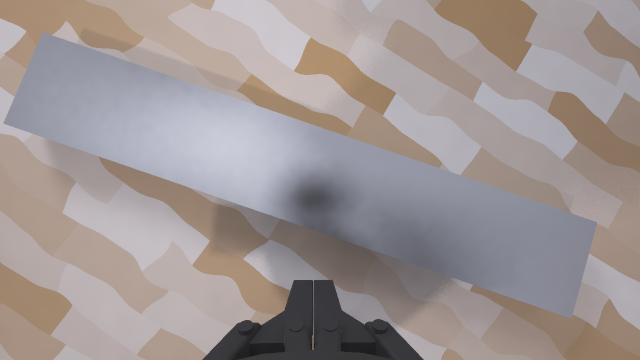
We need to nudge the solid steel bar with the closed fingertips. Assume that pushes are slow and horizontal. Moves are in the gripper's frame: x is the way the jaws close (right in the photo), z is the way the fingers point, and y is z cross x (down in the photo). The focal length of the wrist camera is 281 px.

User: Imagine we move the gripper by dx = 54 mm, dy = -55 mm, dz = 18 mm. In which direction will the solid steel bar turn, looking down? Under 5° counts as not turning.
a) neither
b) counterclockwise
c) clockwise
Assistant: b

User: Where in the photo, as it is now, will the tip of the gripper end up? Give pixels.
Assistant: (441, 156)

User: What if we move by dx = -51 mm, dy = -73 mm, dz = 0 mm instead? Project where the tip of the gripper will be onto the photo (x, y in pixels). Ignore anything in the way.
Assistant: (163, 109)

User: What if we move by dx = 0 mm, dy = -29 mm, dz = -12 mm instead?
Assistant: (313, 245)
